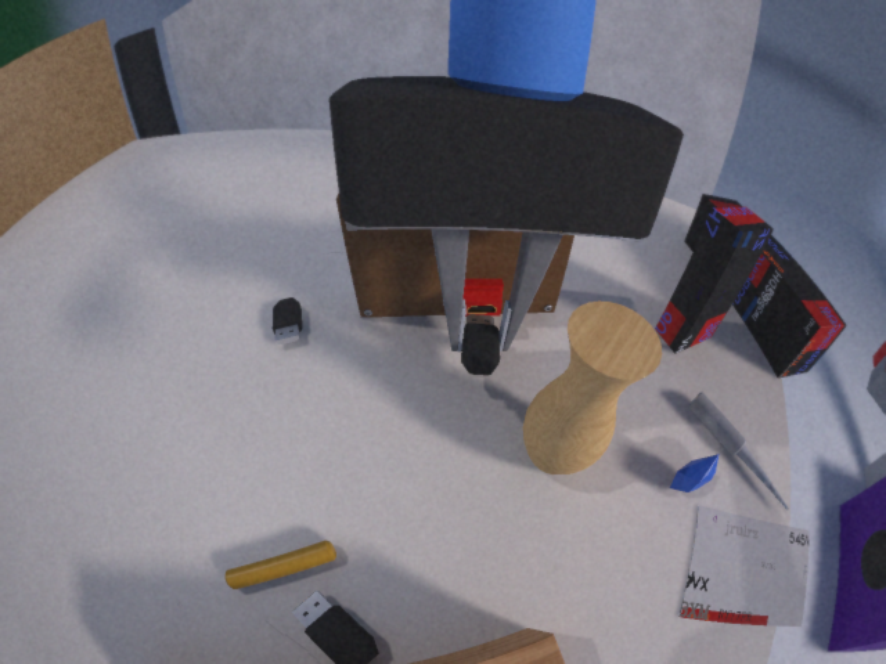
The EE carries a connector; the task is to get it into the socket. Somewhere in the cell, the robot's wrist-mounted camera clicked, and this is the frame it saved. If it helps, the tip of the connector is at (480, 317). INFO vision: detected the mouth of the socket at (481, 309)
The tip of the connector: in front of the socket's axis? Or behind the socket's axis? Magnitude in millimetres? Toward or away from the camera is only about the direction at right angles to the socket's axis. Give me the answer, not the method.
1 mm behind

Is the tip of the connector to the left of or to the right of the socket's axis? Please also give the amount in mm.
2 mm left

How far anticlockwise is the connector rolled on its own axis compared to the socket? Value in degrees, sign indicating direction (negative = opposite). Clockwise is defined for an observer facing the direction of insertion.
-2

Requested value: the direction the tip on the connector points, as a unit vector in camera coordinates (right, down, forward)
[0.07, -0.74, 0.67]

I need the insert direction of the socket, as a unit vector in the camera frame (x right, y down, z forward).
[-0.02, -0.74, 0.67]

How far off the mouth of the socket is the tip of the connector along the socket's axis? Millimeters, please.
5 mm

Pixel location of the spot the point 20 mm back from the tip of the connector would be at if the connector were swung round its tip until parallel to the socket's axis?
(484, 347)

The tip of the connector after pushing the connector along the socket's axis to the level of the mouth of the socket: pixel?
(479, 310)

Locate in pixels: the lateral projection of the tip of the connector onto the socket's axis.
(483, 316)
